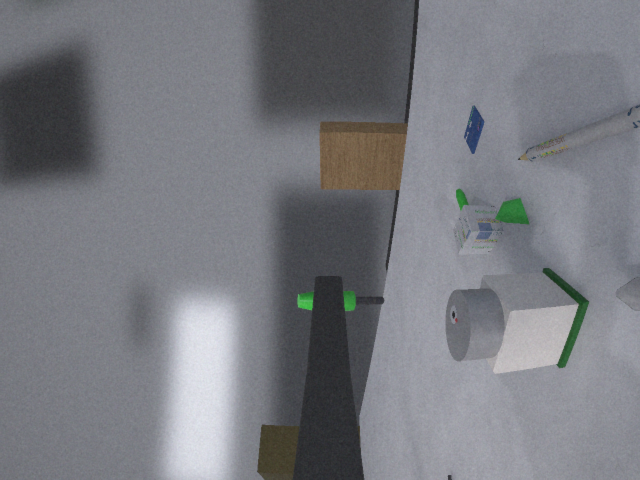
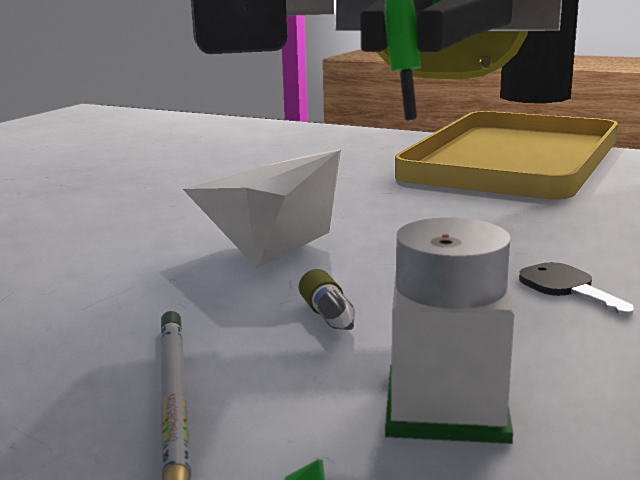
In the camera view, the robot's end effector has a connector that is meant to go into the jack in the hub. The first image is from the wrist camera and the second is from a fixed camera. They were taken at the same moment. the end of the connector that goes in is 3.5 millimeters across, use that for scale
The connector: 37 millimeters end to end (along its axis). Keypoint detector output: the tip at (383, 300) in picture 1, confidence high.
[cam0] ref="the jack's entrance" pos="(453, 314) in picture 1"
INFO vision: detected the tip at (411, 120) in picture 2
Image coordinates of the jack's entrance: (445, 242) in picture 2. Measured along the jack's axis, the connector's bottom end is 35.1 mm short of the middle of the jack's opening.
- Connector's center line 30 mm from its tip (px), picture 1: (315, 300)
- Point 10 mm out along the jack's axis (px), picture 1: (433, 315)
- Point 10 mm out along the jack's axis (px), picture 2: (447, 209)
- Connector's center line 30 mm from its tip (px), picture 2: (399, 10)
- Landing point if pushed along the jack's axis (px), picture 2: (409, 238)
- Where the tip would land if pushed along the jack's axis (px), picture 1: (459, 297)

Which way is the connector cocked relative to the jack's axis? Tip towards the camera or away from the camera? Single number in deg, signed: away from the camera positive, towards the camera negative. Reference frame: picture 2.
-12

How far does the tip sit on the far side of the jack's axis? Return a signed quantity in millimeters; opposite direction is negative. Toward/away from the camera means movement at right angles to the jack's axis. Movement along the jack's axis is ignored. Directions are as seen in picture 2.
+3

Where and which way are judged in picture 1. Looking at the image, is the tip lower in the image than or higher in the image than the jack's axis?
Higher
